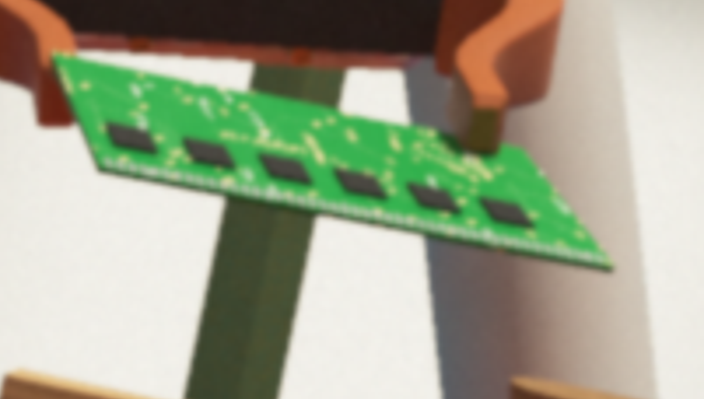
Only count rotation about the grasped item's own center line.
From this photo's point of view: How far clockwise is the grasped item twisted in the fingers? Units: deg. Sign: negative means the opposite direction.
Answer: 10
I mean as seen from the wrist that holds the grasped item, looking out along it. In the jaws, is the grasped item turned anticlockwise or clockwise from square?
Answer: Anticlockwise
